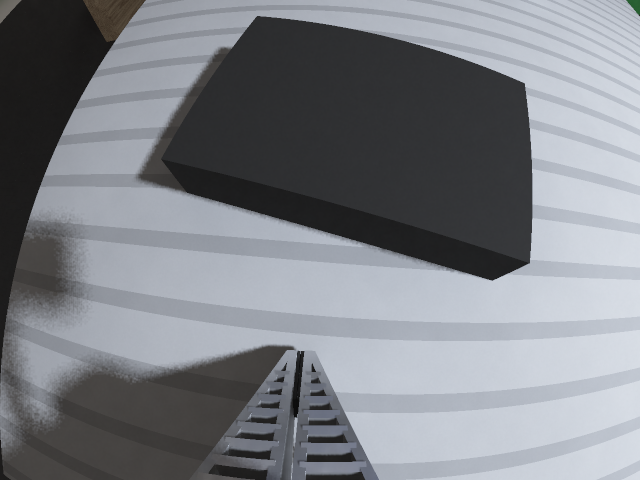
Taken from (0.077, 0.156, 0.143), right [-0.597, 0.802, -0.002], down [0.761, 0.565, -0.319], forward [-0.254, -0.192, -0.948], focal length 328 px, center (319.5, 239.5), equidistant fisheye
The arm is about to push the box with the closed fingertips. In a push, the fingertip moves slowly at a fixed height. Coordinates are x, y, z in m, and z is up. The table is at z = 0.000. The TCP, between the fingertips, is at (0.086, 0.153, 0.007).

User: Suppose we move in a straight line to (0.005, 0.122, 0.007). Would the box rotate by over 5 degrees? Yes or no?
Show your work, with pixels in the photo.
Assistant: The push goes from (301, 360) to (353, 177).
In the photo, it goes mostly up.
The center of mass is at (367, 124). Projected to the push's height, it's at (365, 136).
The push's line passes through the center of mass.
Pushing up, through the center of mass, slides it with almost no turn.
Answer: No

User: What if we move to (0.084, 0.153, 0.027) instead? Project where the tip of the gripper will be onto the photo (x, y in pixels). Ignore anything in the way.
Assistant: (301, 358)

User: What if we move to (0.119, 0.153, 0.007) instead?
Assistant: (254, 419)

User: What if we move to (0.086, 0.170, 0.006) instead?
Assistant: (335, 385)
